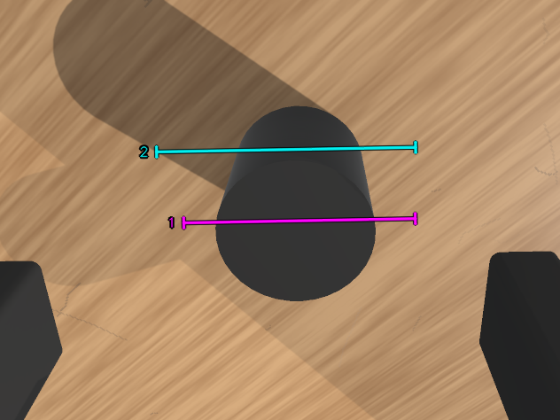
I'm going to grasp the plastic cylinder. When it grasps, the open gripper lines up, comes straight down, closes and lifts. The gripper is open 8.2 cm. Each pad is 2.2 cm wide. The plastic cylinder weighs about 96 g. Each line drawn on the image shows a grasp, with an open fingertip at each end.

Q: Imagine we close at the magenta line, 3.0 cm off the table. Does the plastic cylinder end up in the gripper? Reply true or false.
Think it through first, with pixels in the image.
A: Open fingertips: [183, 222] and [415, 218]
Way in: clear.
The fingers overlap it by 2.5 cm from their tips.
Width at the pads: 4.9 cm
Once gripped, the pads press on it head-on.
Weight: about 96 g
Center of mass: [297, 197], 0.8 cm horizontally from the middle of where it's gripped
The pads can hold that.
Answer: true
